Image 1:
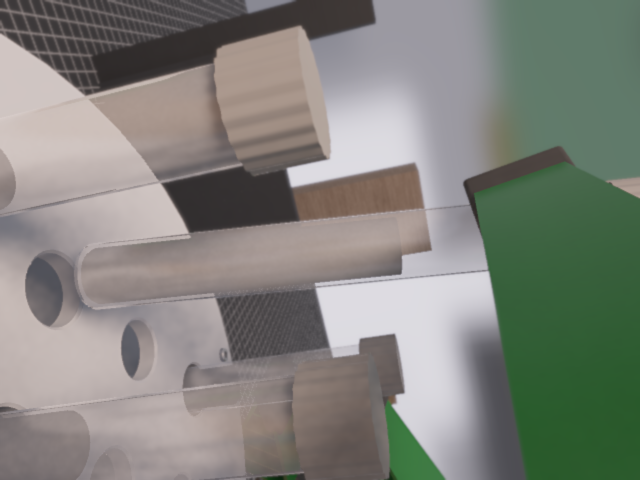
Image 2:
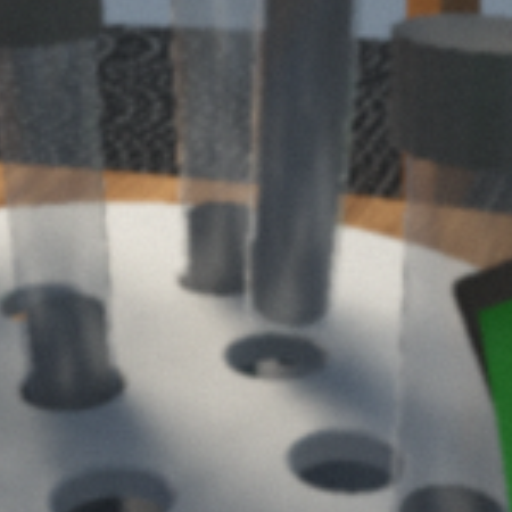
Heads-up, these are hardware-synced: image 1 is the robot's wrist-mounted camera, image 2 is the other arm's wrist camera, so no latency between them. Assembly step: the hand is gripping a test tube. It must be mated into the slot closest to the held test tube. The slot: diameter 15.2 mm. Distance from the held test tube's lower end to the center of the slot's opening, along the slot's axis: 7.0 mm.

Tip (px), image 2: [289, 312]
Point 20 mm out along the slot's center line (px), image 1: [146, 273]
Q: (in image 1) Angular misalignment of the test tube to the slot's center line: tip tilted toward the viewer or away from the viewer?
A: Toward
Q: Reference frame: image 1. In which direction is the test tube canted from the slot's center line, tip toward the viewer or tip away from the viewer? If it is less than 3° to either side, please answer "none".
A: Toward
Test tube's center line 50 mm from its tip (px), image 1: [336, 251]
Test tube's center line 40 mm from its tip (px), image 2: [306, 60]
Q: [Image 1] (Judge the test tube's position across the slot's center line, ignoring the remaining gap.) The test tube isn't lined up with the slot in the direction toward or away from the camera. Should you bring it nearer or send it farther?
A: Nearer
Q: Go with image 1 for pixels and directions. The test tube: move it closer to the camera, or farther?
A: Closer
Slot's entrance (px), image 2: [276, 354]
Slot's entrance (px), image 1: [57, 289]
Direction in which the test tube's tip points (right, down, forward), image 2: [0.02, 0.76, 0.65]
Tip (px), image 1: [91, 276]
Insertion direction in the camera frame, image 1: [-0.97, 0.17, 0.18]
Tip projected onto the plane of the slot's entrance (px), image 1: [61, 282]
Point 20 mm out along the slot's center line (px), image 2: [275, 231]
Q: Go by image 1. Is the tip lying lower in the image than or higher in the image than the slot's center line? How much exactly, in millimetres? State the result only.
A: Higher, 1.3 mm
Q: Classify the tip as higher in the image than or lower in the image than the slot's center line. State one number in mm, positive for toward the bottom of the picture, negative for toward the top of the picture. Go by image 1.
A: -1.3
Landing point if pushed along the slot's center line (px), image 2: [289, 354]
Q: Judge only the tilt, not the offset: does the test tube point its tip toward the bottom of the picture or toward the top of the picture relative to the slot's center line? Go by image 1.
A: Up
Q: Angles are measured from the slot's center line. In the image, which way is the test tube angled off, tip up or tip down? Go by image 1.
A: Tip up
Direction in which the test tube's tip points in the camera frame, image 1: [-0.99, 0.10, 0.05]
